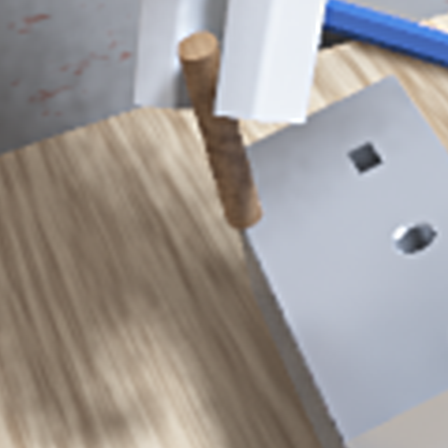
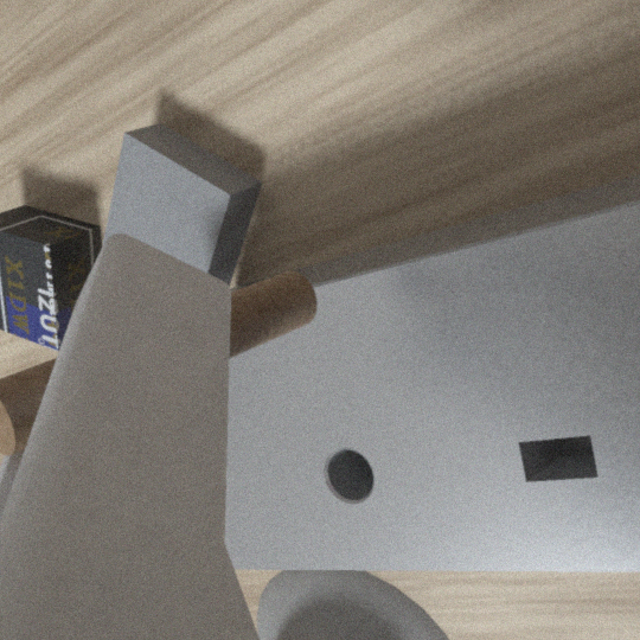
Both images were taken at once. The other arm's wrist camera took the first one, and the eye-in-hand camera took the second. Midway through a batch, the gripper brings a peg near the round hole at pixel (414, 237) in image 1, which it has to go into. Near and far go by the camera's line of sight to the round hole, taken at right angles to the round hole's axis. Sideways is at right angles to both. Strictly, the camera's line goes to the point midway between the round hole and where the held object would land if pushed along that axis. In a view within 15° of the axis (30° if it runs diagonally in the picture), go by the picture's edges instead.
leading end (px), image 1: (244, 215)
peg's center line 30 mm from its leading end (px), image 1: (203, 71)
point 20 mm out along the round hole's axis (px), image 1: (373, 140)
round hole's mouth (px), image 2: (348, 475)
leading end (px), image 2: (295, 298)
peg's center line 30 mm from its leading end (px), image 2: (47, 399)
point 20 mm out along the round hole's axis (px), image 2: (250, 526)
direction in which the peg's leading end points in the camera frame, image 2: [0.70, -0.36, 0.61]
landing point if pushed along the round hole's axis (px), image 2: (360, 286)
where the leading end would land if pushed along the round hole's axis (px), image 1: (275, 276)
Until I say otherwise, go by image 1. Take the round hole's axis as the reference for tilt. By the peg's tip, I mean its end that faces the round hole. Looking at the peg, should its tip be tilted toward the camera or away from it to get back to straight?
toward
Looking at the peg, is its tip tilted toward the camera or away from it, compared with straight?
away
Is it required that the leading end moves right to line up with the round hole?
yes
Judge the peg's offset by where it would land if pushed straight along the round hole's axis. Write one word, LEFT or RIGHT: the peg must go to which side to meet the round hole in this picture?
RIGHT
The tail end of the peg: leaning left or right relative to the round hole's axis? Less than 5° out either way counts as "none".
right
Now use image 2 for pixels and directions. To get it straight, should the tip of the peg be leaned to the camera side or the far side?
Lean it 12.1° to the far side.
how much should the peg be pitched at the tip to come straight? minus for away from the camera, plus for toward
-12.1°
